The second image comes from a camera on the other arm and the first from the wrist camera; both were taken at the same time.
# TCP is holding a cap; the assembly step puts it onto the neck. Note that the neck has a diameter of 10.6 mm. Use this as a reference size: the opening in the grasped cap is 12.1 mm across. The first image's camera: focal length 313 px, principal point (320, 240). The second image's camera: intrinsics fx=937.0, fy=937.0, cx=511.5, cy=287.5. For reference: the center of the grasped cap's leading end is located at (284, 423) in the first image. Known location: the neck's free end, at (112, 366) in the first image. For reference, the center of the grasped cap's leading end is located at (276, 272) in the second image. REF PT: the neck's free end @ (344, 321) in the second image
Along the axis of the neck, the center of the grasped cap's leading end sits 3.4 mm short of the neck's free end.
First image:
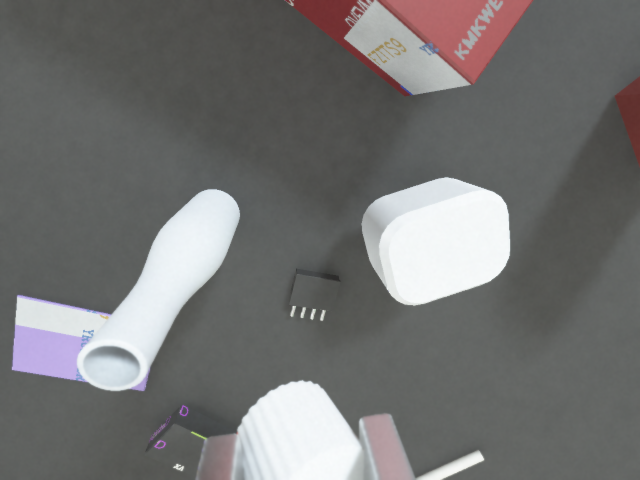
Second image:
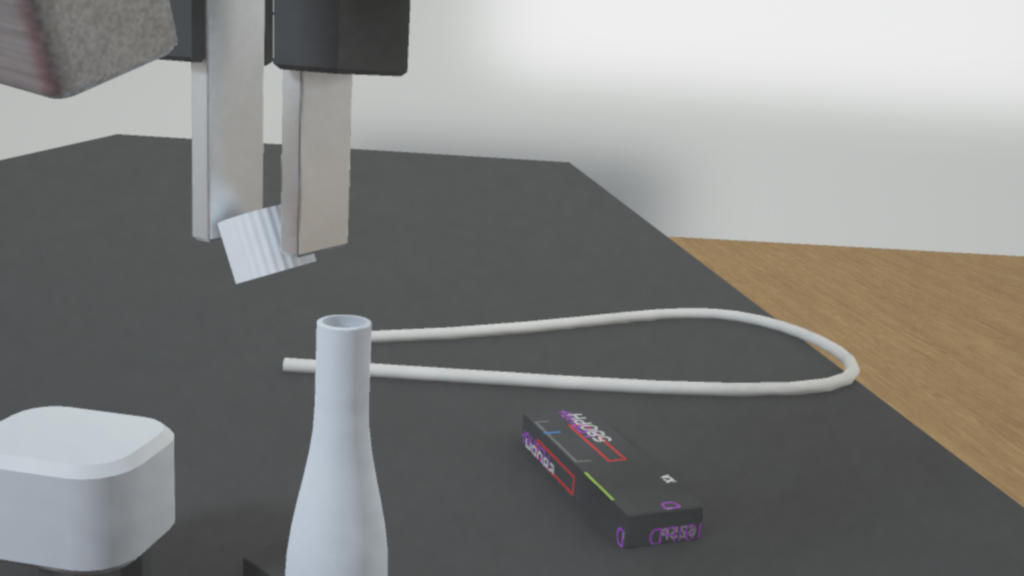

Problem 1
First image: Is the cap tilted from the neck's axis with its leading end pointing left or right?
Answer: Left
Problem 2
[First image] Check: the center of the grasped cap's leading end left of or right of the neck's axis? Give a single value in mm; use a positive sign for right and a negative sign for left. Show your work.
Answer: Leading end at (284, 423), neck at (112, 366)
Gap along the axis ≈ 3.4 mm
Pushed straight on, it lands at (284, 407)
Its miss has a component of 177.2 px right
Scale that way ≈ 5.82 px/mm
Offset = 177.2 / 5.82 = 30.4 mm
=> +30.4
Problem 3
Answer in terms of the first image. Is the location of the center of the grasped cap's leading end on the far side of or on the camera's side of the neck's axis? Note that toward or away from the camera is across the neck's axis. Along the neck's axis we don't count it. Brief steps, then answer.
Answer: The first image: leading end at (284, 423), neck at (112, 366)
The second image: leading end at (276, 272), neck at (344, 321)
Let g be the gap along the axis, d the offset away from the first image's camera, and s the offset to the right in the first image
s ≈ 30.4 mm
In the first image it looks -1.8 mm out along the axis: 0.73 g + 0.64 d - 0.22 s = -1.8
In the second image it looks -15.1 mm across the axis (right is positive): 0.81 d - 0.59 s = -15.1
Solving: g = 3.6 mm, d = 3.5 mm
=> Far side
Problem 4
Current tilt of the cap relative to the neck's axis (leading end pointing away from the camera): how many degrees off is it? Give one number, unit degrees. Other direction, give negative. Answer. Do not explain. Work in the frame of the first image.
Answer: +8
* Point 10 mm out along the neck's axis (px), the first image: (75, 421)
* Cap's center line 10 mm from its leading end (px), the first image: (309, 474)
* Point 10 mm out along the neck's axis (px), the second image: (346, 272)
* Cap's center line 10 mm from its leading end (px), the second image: (263, 228)
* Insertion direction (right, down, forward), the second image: [-0.07, 0.97, 0.23]
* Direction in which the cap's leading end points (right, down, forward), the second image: [0.27, 0.96, 0.08]
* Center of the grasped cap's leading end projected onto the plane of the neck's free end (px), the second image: (276, 287)
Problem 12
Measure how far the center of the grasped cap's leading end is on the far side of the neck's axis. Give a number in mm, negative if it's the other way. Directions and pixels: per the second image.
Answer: +27.3
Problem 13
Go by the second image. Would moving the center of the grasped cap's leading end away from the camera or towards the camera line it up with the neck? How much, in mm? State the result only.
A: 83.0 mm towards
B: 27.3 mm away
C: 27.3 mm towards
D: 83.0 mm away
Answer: C
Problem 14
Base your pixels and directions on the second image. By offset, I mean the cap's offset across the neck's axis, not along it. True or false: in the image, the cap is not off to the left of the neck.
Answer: False
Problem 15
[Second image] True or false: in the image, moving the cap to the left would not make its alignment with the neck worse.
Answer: False
